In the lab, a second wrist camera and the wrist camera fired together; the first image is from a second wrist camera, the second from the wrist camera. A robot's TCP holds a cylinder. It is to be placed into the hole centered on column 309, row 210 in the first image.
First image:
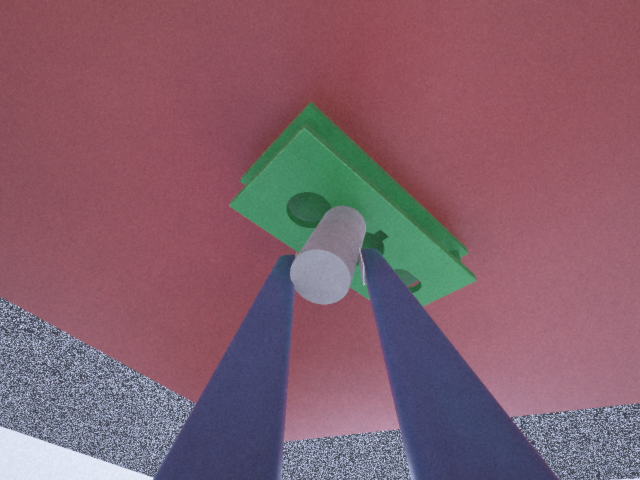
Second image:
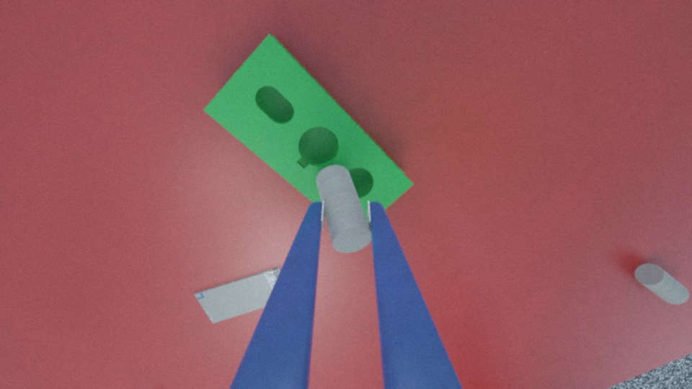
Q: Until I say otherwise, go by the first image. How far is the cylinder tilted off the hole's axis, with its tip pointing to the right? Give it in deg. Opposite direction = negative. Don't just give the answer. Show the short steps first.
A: Tip at (343, 227)
30 mm back along its center line: (329, 256)
If it were straight, that would be at (340, 279)
The difference has a component of 13.6 px to the left
At about 2.69 px/mm, that's 13.6 / 2.69 = 5.1 mm
Its back end leans asin(5.1 / 30) = 10° that way, so its tip points to the right
Answer: 10

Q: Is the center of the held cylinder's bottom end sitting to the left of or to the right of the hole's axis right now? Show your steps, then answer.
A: Tip at (343, 227), hole at (309, 210)
Gap along the axis ≈ 4.4 mm
Pushed straight in, it lands at (343, 220)
Its miss has a component of 35.5 px to the right
Scale that way ≈ 2.24 px/mm
Offset = 35.5 / 2.24 = 15.8 mm
Answer: right

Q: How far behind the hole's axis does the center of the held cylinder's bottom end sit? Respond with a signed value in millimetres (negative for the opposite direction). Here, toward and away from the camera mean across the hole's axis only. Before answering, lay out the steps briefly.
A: The first image: tip at (343, 227), hole at (309, 210)
The second image: tip at (333, 178), hole at (357, 183)
Let g be the gap along the axis, d the offset away from the first image's camera, and s the offset to the right in the first image
s ≈ 15.9 mm
In the first image it looks 4.5 mm out along the axis: 0.63 g + 0.77 d - 0.06 s = 4.5
In the second image it looks -8.2 mm out along the axis: 0.4 g - 0.79 d - 0.46 s = -8.2
Solving: g = 4.5 mm, d = 3.4 mm
Answer: 3.4

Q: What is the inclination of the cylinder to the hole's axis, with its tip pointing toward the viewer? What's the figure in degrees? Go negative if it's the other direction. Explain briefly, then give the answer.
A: Tip at (343, 227)
30 mm back along its center line: (329, 256)
If it were straight, that would be at (340, 279)
The difference has a component of 17.7 px toward the viewer
At about 1.8 px/mm, that's 17.7 / 1.8 = 9.8 mm
Its back end leans asin(9.8 / 30) = 19° that way, so its tip points away from the viewer
Answer: -19
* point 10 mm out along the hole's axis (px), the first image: (306, 225)
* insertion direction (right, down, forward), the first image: [0.07, -0.69, 0.72]
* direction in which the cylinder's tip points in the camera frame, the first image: [0.20, -0.39, 0.90]
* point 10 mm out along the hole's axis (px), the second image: (359, 189)
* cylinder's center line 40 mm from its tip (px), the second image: (349, 230)
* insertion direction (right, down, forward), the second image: [-0.12, -0.40, 0.91]
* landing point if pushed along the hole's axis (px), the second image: (332, 175)
